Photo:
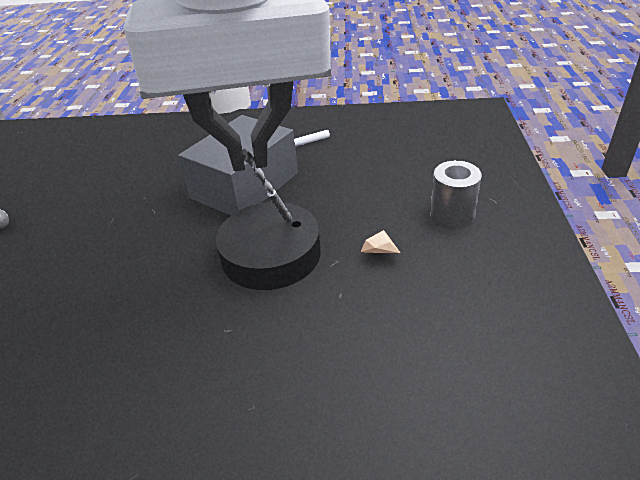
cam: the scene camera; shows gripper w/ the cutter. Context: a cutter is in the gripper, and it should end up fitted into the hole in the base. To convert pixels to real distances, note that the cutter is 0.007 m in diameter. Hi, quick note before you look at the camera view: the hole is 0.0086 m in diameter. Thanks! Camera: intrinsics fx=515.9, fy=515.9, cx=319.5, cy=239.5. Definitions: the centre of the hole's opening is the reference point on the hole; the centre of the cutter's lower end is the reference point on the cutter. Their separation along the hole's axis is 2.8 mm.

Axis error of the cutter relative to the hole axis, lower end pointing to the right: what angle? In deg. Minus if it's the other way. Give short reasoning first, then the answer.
Lower end at (289, 220)
50 mm back along its center line: (265, 184)
If it were straight, that would be at (282, 170)
The difference has a component of 18.1 px to the left
At about 1.28 px/mm, that's 18.1 / 1.28 = 14.1 mm
Its back end leans asin(14.1 / 50) = 16° that way, so its lower end points to the right
So: 16
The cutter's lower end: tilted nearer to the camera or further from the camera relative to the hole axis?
Further
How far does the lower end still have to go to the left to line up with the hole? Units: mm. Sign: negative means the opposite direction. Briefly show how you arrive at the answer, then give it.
Lower end at (289, 220), hole at (296, 224)
Gap along the axis ≈ 2.8 mm
Pushed straight in, it lands at (289, 222)
Its miss has a component of 6.4 px to the left
Scale that way ≈ 1.17 px/mm
Offset = 6.4 / 1.17 = 5.5 mm
So: -5.5
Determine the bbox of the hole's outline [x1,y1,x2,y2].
[291, 221, 301, 227]
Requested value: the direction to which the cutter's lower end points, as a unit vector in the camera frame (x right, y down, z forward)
[0.31, 0.52, 0.80]
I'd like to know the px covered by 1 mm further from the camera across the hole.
0.7
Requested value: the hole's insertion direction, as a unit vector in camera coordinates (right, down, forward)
[0.07, 0.76, 0.65]
